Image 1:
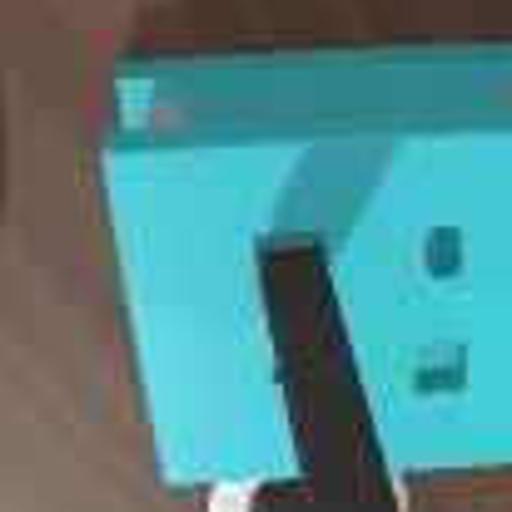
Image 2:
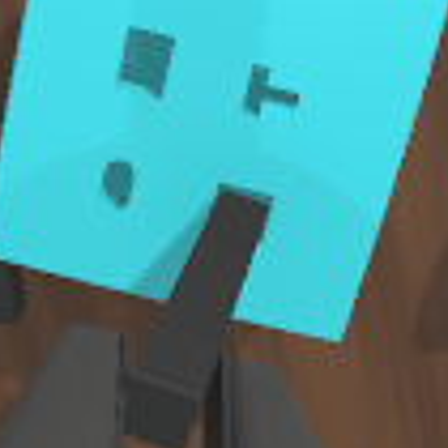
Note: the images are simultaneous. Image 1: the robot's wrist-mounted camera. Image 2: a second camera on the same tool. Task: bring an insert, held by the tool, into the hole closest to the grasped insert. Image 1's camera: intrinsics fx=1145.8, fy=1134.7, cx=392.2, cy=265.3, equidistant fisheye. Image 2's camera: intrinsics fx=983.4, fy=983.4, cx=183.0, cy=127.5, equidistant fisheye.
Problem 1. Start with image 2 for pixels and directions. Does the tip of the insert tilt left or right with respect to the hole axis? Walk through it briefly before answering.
Tip at [239, 218]
50 mm back along its center line: [163, 401]
If it were straight, that would be at [225, 417]
The difference has a component of 63.5 px left
At about 10.26 px/mm, that's 63.5 / 10.26 = 6.2 mm
Its rear end leans asin(6.2 / 50) = 7° that way, so its tip points right
=> right

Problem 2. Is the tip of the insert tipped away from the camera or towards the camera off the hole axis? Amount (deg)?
away, 1 degree
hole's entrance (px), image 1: [291, 261]
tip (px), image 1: [291, 270]
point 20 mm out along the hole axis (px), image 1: [295, 377]
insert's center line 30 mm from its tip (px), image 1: [337, 454]
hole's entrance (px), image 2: [239, 216]
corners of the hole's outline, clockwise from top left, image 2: [219, 184], [272, 197], [258, 246], [206, 233]
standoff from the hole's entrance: 1.5 mm
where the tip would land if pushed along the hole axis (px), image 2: [239, 214]
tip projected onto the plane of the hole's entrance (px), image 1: [291, 263]
